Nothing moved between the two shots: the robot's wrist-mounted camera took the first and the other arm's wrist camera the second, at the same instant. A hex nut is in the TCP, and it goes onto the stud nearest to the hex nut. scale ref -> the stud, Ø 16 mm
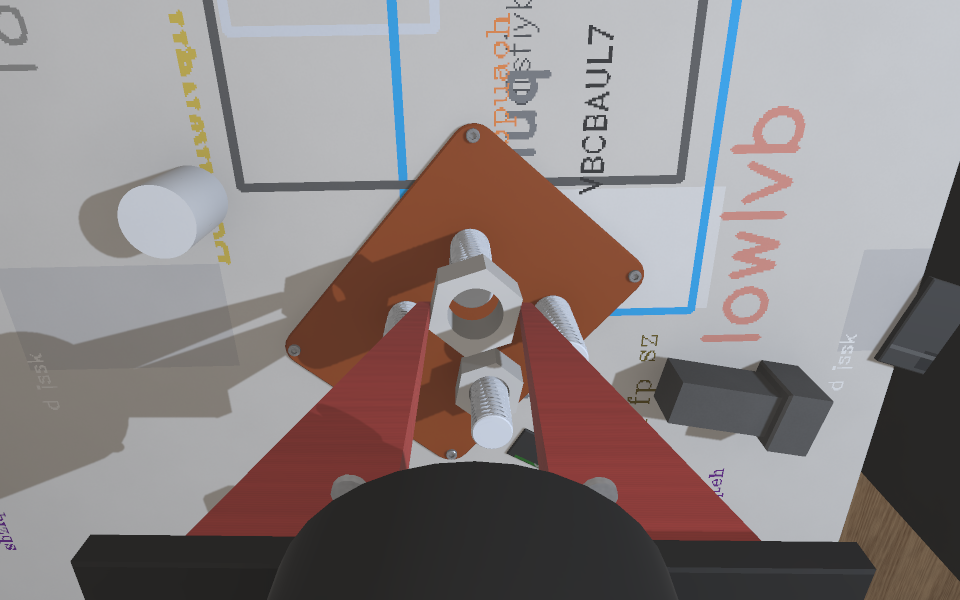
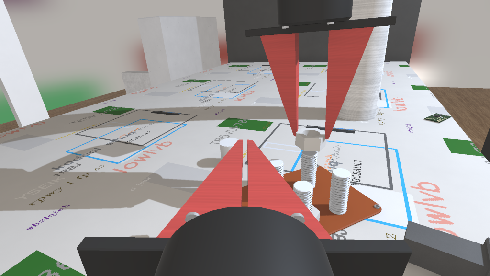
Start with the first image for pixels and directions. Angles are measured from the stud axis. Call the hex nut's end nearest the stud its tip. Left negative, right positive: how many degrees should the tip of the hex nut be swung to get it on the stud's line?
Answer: 2.2°
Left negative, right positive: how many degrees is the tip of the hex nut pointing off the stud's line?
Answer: -2.2°
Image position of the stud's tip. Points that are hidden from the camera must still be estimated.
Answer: (471, 287)
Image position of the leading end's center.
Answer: (472, 296)
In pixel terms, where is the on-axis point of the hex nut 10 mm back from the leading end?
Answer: (474, 309)
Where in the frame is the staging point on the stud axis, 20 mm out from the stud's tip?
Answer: (473, 313)
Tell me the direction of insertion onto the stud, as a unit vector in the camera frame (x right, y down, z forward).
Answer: [-0.02, -0.41, 0.91]
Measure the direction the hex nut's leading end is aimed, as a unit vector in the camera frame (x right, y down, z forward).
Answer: [-0.06, -0.40, 0.92]
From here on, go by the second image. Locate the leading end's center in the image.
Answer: (310, 145)
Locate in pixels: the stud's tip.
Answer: (309, 152)
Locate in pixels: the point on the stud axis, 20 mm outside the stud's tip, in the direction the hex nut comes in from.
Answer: (310, 134)
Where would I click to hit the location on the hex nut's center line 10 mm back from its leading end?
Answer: (311, 136)
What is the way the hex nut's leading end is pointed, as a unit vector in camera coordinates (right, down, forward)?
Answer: [0.02, 0.91, 0.41]
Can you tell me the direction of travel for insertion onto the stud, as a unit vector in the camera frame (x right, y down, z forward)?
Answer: [0.06, 0.91, 0.40]
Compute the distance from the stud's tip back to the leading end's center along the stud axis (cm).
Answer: 0.76 cm
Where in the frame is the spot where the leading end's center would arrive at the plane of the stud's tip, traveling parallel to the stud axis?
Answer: (309, 152)
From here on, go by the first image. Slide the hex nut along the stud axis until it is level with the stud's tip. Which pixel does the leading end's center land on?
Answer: (472, 287)
